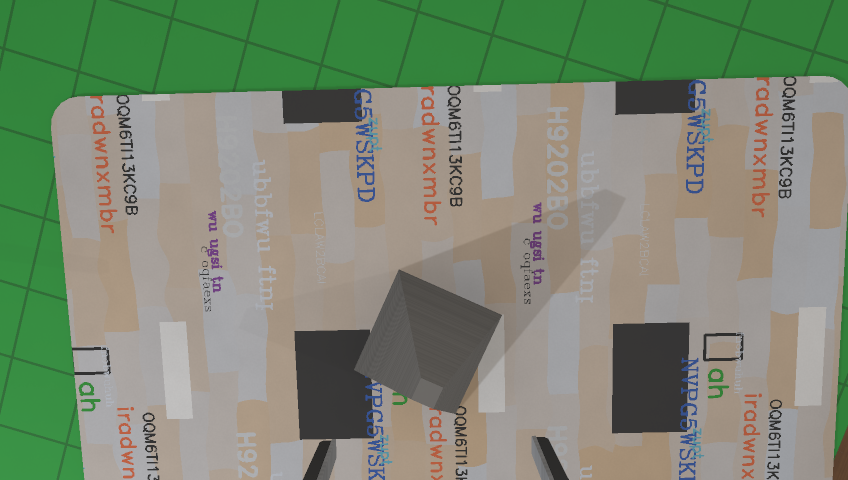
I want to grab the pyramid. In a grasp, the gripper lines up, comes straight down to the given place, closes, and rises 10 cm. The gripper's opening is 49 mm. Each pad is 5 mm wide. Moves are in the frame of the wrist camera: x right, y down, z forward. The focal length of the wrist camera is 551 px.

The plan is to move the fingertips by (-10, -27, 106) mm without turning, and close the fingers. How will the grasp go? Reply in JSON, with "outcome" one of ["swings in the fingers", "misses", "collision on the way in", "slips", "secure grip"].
{"outcome": "slips"}

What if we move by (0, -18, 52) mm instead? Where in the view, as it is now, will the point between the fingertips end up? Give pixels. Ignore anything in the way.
(431, 339)
